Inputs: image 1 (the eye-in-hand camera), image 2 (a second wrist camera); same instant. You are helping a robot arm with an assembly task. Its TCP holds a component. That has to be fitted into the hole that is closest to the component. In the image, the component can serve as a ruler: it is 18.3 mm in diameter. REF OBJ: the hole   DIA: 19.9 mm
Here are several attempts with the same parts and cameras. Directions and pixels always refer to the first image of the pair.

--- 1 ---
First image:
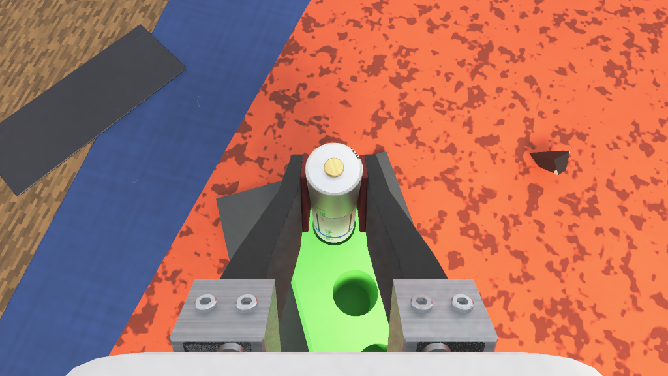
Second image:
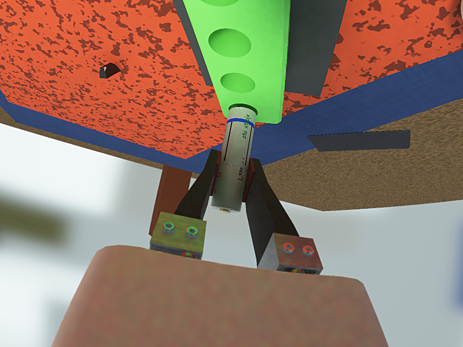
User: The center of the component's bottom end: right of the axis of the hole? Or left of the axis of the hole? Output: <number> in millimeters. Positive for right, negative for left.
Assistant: 0.0
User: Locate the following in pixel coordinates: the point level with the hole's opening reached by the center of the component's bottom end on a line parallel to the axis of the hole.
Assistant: [333, 224]

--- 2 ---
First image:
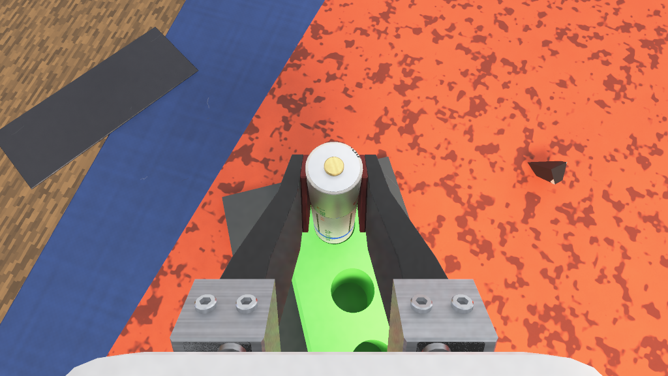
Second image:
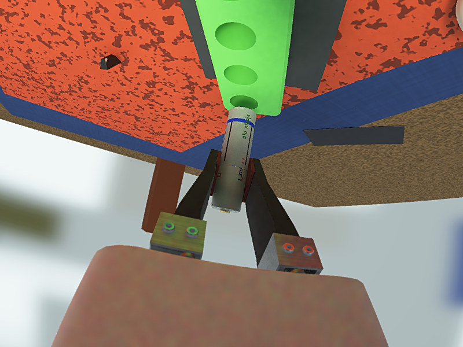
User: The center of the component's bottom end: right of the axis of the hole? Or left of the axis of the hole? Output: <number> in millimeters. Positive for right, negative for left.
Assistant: -0.2
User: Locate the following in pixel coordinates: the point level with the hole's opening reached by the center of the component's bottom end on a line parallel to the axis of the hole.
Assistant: [333, 229]
